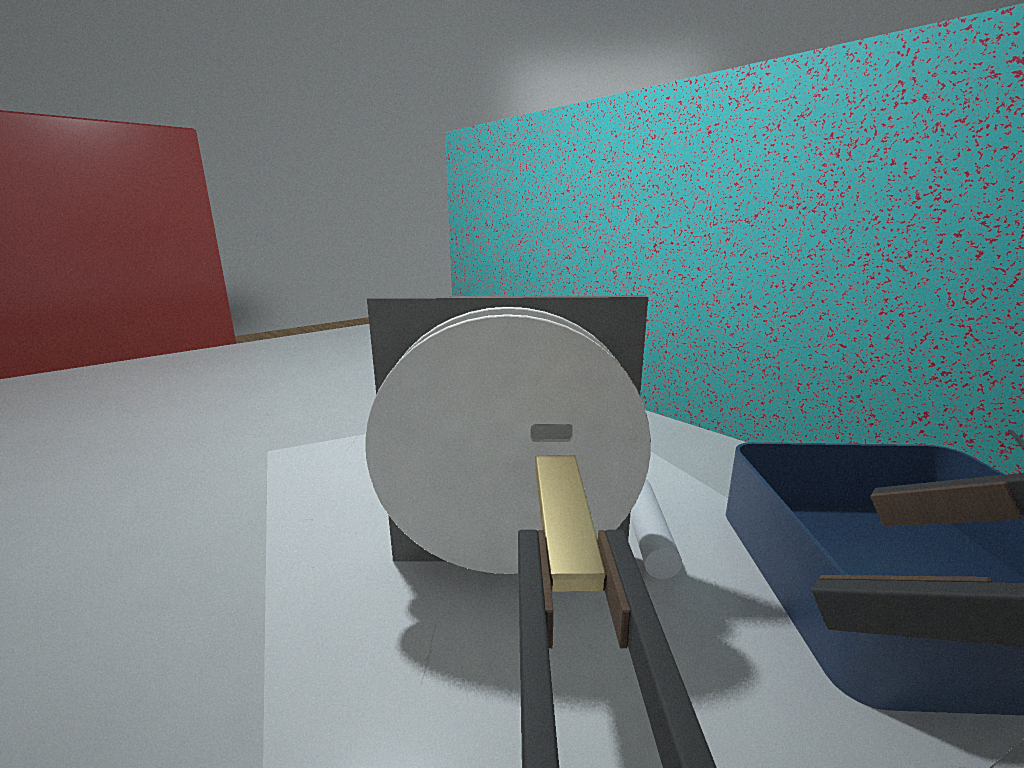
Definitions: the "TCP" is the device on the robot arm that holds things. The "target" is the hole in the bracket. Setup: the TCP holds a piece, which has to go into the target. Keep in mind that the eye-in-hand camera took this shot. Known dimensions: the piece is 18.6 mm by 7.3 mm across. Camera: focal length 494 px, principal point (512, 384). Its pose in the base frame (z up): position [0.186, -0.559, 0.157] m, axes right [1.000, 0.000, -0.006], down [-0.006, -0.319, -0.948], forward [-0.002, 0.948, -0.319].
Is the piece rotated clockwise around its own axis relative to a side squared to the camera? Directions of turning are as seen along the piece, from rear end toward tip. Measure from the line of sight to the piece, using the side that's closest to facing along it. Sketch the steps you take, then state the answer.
Across its tip, its midline runs from (537, 460) to (572, 460)
Square to the camera, that would run from (537, 463) to (572, 457)
So it's rolled about 11° clockwise
Final answer: yes
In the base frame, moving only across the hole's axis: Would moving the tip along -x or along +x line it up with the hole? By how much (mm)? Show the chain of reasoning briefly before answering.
Move right ≈ 0.8 mm, along [0.98, 0.00, 0.18]
Move to the far side ≈ -4.7 mm, along [0.18, 0.00, -0.98]
x: 0.8 × 0.98 + -4.7 × 0.18 = -0.1 mm
Final answer: 0.1 mm -x
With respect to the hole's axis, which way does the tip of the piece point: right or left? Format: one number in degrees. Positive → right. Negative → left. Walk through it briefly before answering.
Tip at (555, 460)
50 mm back along its center line: (568, 531)
If it were straight, that would be at (566, 524)
The difference has a component of 0.5 px right
At about 2.73 px/mm, that's 0.5 / 2.73 = 0.2 mm
Its rear end leans asin(0.2 / 50) = 0° that way
Final answer: 0
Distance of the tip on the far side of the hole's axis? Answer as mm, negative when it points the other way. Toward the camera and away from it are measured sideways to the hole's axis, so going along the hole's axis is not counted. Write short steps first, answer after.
Tip at (555, 460), hole at (551, 433)
Gap along the axis ≈ 20.2 mm
Pushed straight in, it lands at (551, 441)
Its miss has a component of 8.6 px to the far side
Scale that way ≈ 1.83 px/mm
Offset = 8.6 / 1.83 = 4.7 mm
Final answer: 4.7
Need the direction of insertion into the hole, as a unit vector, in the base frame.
[0.00, 1.00, 0.00]
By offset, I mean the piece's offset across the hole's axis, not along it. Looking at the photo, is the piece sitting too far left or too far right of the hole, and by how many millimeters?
Too far left, 0.8 mm
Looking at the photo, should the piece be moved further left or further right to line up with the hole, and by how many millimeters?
Further right, 0.8 mm
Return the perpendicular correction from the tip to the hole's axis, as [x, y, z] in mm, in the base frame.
[0.0, 0.0, 4.8]
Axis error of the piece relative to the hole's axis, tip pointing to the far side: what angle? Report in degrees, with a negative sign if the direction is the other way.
-4
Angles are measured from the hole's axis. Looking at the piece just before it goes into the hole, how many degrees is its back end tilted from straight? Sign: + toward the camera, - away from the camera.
-4°
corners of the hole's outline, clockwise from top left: (530, 424), (573, 423), (572, 441), (530, 441)
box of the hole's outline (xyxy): [530, 423, 573, 441]
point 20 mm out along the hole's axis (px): (555, 451)
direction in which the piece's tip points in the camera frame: [-0.02, -0.38, 0.93]
